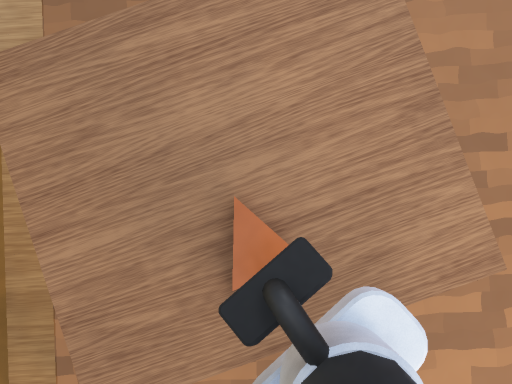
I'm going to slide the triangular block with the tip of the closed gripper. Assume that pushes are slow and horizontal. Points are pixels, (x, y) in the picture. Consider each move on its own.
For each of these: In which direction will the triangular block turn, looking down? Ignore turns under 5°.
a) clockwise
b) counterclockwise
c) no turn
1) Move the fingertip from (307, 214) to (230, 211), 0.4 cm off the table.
b
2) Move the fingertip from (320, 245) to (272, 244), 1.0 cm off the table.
a
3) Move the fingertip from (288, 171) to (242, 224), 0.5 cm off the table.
b
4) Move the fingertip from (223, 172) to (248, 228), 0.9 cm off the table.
c
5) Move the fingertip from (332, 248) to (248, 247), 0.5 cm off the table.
a
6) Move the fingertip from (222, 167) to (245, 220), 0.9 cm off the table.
c
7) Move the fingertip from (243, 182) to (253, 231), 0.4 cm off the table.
b
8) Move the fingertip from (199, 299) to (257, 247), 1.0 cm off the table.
b
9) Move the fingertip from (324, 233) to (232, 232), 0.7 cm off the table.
b
